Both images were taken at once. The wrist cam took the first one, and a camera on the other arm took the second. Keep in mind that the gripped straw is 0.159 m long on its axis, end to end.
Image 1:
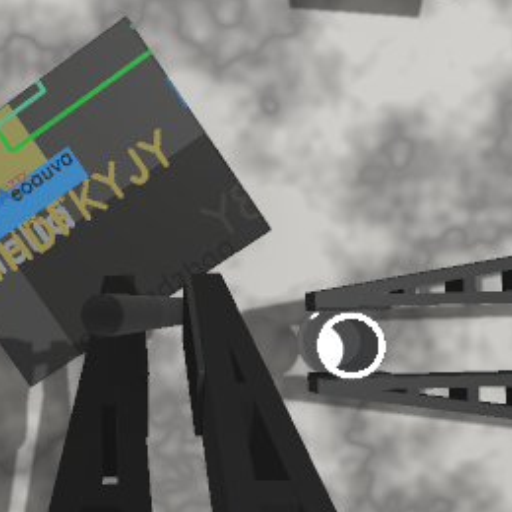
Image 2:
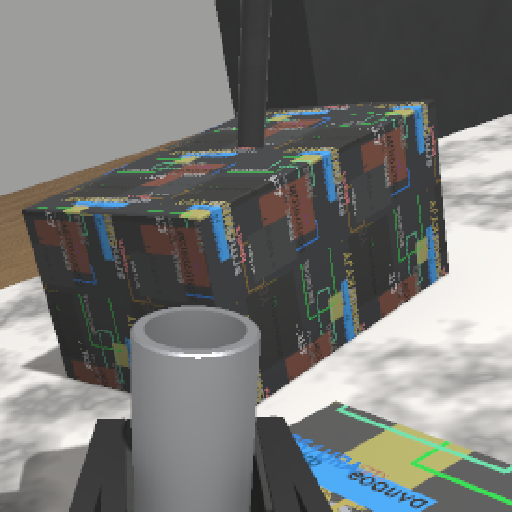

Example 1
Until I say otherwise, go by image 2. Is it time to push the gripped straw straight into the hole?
No. Tilt the gripped straw's rear end 7° toward the camera, pivoting on its tip. Shift the gripped straw 0.0073 m left and 0.0337 m toward the camera. Then guide it straight in.
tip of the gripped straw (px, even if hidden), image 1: [227, 308]
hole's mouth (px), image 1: [351, 345]
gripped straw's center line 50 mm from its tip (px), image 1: [208, 309]
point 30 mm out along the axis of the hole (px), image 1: [371, 351]
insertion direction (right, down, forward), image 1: [0.12, 0.02, 0.99]
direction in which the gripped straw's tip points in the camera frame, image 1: [0.23, 0.03, 0.97]
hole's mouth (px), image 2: [195, 328]
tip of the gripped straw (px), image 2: [250, 146]
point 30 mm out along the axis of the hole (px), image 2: [200, 108]
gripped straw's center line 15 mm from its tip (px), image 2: [254, 47]
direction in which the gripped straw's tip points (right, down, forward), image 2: [0.01, 0.93, 0.36]
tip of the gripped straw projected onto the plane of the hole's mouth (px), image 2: [245, 253]
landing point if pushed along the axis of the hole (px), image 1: [225, 308]
